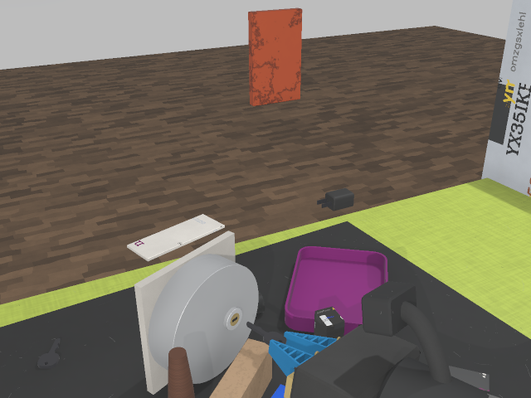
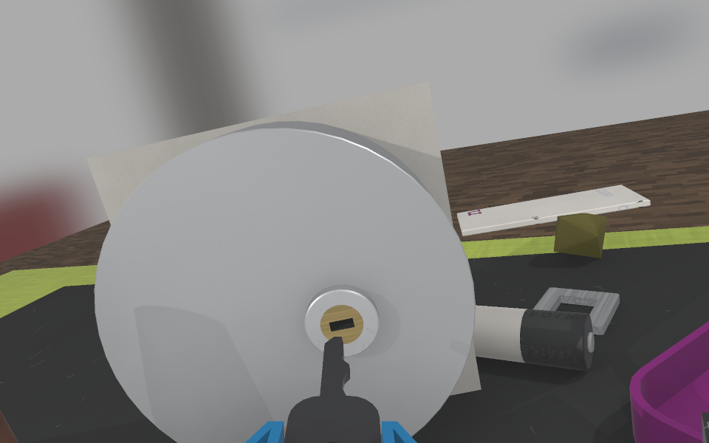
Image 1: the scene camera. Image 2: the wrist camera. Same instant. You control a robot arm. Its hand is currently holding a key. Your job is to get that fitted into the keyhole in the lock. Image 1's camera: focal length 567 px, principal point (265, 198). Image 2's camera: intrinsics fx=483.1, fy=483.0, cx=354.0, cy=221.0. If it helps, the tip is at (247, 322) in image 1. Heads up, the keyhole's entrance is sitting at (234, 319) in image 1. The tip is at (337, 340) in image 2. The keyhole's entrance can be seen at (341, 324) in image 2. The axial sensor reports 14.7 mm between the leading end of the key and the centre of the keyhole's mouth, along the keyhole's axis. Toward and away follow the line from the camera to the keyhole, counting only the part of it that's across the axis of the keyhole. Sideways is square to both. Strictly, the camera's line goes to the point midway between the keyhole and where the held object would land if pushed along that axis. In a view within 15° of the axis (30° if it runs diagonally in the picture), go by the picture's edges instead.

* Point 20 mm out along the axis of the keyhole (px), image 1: (251, 328)
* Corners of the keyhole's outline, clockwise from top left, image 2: (328, 322), (352, 317), (354, 327), (331, 331)
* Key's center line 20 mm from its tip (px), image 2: (335, 393)
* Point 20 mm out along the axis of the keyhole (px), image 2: (339, 362)
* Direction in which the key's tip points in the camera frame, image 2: [-0.01, -0.34, 0.94]
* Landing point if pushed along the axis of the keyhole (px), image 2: (339, 314)
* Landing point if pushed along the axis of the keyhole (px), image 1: (234, 316)

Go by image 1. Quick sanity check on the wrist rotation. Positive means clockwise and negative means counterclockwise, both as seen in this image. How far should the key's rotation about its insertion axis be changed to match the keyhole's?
-12.4°

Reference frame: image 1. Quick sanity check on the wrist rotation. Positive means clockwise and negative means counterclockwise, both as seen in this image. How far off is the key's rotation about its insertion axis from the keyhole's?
12.4°

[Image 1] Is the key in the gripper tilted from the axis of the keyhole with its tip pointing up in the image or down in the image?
Up

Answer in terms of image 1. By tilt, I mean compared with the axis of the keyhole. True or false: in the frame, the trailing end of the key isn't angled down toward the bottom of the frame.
False

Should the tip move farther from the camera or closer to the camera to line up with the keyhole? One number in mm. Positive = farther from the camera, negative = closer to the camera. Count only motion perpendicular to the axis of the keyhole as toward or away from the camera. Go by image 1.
+2

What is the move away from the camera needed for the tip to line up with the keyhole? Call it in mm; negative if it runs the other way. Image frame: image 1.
+2

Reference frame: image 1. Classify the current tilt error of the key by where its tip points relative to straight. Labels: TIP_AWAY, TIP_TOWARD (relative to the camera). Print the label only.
TIP_TOWARD

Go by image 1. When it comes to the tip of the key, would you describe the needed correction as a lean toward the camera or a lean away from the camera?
Away
